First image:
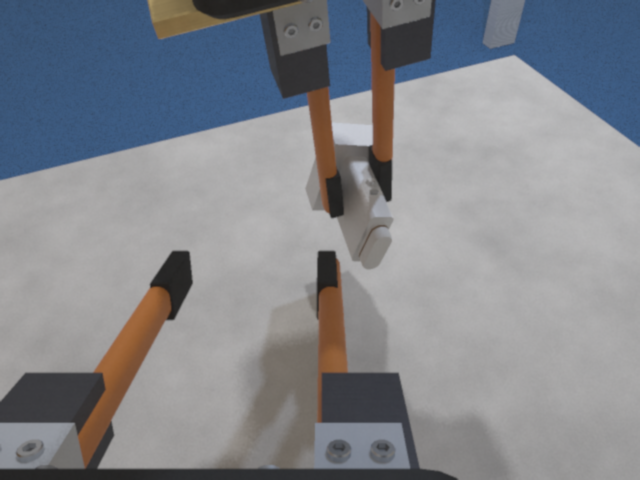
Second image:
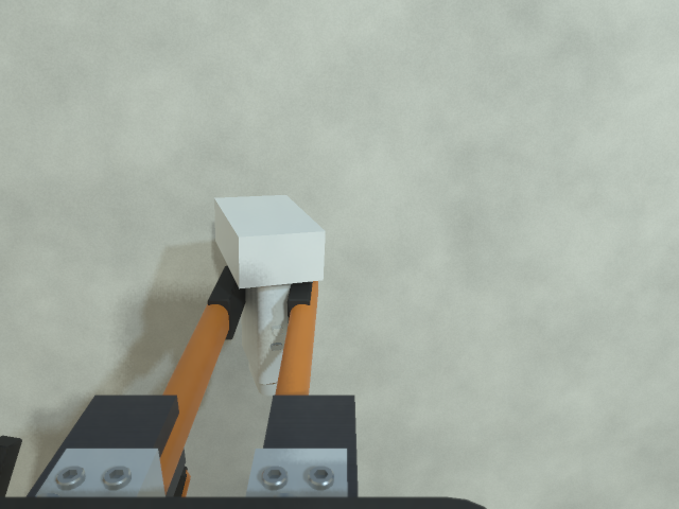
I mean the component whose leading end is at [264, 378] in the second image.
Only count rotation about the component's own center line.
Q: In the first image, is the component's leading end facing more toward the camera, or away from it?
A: Toward
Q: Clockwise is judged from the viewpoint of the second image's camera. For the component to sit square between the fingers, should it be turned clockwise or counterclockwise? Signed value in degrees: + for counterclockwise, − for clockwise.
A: -21
